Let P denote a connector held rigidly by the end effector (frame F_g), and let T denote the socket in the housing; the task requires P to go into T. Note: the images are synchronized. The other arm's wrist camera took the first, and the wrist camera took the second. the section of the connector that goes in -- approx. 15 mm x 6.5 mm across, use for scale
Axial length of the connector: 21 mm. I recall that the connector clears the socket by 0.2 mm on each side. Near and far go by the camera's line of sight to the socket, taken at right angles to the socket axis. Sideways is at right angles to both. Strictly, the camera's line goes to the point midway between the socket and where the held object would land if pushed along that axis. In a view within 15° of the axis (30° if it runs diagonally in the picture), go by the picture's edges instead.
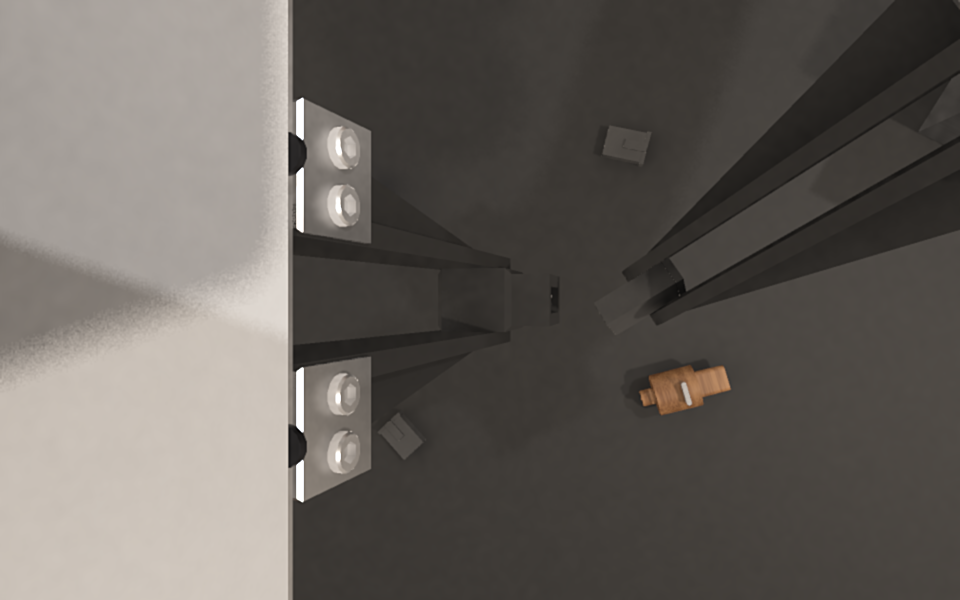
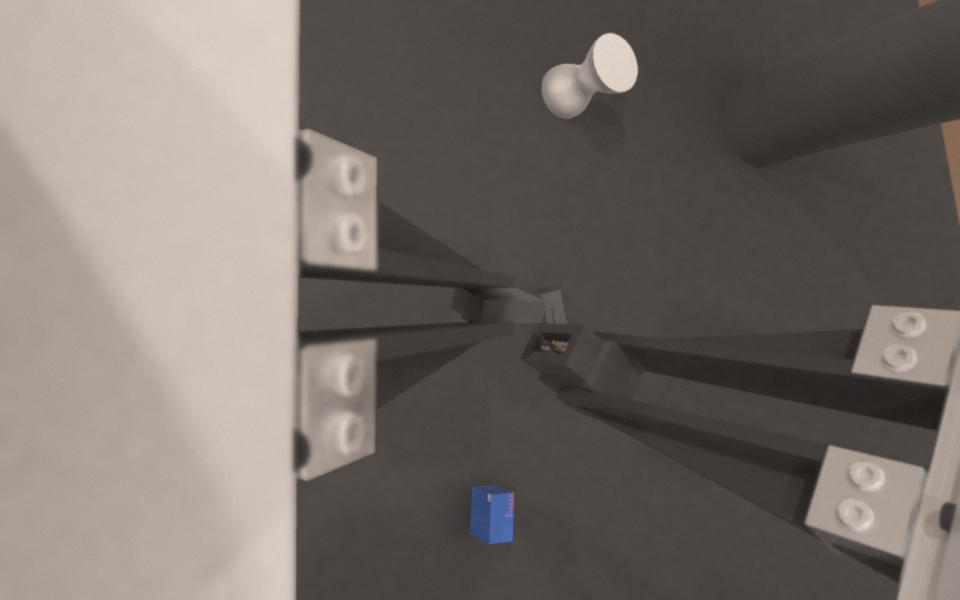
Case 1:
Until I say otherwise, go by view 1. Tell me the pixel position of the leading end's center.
(604,320)
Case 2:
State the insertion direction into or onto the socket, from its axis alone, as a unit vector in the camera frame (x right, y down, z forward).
[-0.97, 0.00, 0.25]
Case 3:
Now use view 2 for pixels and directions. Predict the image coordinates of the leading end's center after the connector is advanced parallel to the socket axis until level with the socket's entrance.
(558,327)
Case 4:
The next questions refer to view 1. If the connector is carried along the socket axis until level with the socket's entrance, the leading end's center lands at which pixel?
(554,319)
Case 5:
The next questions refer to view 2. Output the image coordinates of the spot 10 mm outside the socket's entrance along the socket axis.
(528,325)
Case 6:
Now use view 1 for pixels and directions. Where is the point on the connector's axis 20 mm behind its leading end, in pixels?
(672,278)
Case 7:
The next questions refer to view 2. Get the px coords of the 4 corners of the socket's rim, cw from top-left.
(539,331), (572,334), (563,354), (530,350)
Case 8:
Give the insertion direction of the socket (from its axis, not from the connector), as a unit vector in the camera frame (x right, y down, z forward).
[0.71, 0.54, 0.46]
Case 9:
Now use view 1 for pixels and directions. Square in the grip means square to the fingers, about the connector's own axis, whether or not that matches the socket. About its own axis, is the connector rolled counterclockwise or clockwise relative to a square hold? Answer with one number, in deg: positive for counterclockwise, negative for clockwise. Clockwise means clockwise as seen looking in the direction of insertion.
-15
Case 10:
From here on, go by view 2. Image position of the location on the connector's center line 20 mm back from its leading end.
(471,304)
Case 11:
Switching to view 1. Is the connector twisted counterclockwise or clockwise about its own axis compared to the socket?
Clockwise
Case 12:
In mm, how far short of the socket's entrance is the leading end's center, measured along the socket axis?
13.1 mm
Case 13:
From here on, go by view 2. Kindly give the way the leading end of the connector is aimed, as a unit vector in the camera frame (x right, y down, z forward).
[0.85, 0.01, 0.53]
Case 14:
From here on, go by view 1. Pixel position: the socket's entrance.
(554,299)
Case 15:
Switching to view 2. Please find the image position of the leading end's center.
(529,304)
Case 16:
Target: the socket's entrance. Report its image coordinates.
(550,342)
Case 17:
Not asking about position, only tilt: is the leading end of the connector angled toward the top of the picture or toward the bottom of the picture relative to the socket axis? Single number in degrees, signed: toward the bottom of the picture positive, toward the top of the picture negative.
-30
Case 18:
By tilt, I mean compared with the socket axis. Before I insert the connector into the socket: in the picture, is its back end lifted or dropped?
Dropped
